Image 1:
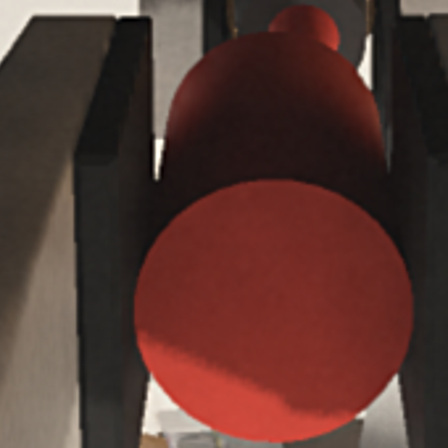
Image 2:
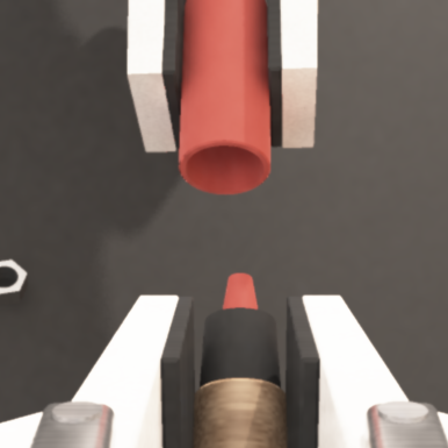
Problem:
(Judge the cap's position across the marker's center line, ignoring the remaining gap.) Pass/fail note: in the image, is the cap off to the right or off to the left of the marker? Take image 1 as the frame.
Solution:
Off to the left
